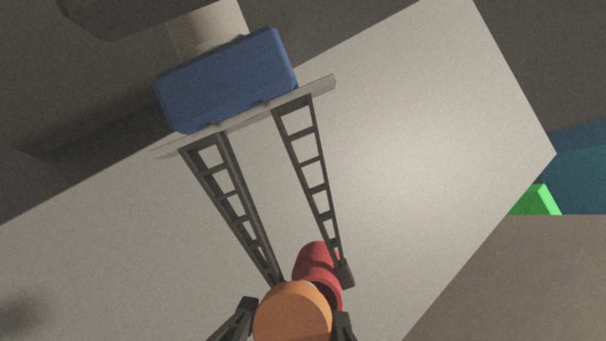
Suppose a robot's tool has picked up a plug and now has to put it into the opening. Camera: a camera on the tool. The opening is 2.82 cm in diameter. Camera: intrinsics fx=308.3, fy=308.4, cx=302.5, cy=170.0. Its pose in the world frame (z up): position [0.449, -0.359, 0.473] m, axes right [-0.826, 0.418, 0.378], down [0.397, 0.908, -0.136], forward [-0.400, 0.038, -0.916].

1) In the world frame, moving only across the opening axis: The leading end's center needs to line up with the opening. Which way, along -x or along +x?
-x

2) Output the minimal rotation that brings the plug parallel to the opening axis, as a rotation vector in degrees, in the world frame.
[-2, -3, 1]

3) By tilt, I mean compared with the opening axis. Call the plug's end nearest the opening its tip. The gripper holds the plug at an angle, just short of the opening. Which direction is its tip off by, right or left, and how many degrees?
Right, 4 degrees

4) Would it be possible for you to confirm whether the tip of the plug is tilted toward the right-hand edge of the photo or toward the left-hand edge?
It is tilted toward the right-hand edge.

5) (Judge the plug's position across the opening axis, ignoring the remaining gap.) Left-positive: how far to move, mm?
-7.7 mm

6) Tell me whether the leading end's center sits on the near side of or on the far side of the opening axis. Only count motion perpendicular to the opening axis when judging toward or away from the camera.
near side

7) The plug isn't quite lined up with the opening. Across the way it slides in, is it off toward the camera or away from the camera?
toward

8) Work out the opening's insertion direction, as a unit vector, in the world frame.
[-0.47, 0.06, -0.88]

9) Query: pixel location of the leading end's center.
[301, 298]

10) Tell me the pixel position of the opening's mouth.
[314, 304]

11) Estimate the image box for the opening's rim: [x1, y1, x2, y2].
[291, 281, 337, 327]

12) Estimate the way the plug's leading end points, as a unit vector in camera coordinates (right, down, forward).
[0.14, 0.00, 0.99]

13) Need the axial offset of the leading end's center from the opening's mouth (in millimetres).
2.2 mm

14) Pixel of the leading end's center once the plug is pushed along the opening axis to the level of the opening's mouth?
[302, 296]

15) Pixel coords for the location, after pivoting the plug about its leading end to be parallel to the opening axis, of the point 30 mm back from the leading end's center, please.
[296, 323]

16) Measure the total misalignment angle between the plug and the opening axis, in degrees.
4°
